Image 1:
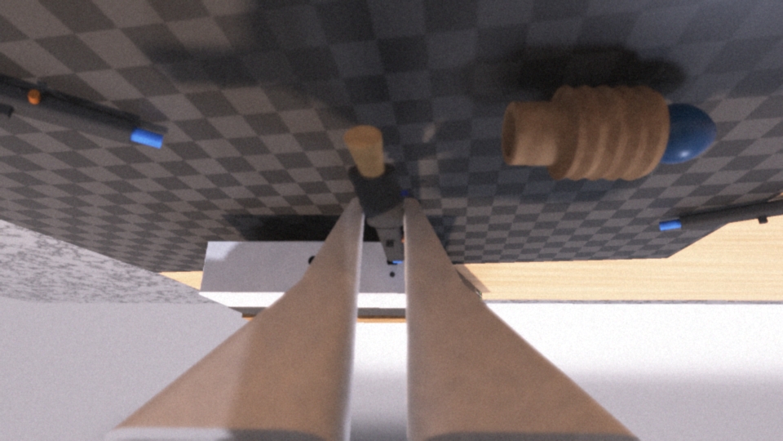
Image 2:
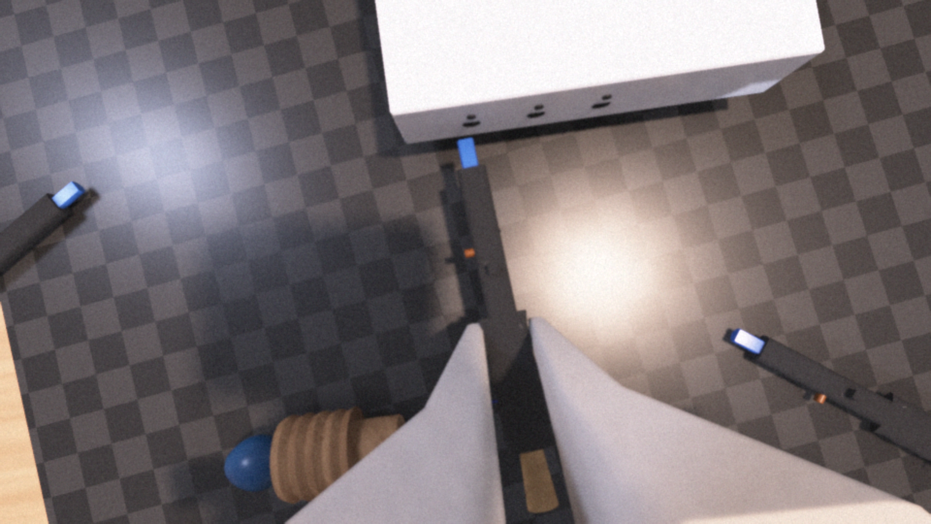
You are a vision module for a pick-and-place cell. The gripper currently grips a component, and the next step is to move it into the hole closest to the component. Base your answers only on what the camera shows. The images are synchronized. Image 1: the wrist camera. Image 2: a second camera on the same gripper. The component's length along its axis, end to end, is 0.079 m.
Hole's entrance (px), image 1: (392, 261)
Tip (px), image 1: (397, 260)
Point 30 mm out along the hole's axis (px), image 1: (390, 234)
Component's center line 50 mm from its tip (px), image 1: (381, 204)
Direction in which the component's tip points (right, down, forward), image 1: [0.09, 0.36, 0.93]
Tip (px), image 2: (465, 140)
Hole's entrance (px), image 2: (471, 124)
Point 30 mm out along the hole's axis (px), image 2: (490, 259)
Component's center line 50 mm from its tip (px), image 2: (513, 367)
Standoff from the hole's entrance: 3.6 mm
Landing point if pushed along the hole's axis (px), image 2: (462, 124)
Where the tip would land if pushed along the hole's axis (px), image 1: (397, 262)
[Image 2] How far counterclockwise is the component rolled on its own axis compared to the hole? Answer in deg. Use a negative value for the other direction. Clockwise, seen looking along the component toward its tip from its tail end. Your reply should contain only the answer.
0
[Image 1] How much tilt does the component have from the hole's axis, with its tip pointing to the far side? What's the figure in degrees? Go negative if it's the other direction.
0
